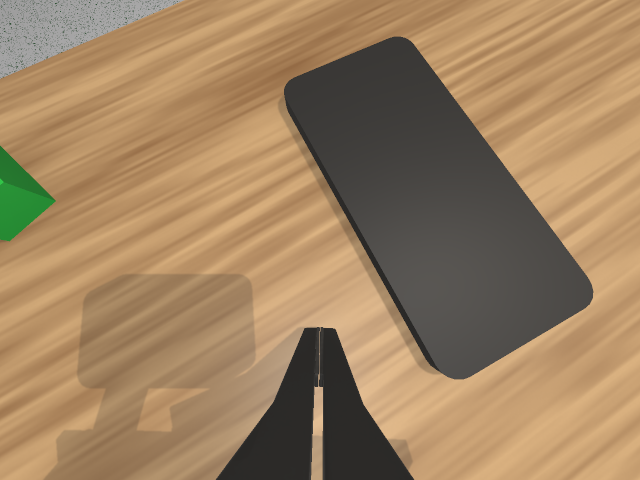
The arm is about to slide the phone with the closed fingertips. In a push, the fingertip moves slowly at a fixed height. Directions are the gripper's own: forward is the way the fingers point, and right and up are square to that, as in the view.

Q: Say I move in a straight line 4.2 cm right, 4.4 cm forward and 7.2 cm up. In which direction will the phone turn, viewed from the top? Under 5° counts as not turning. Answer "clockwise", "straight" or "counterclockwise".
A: clockwise

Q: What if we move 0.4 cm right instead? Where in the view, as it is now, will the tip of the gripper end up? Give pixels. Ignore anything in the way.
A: (330, 332)

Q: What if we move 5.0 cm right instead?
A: (446, 335)
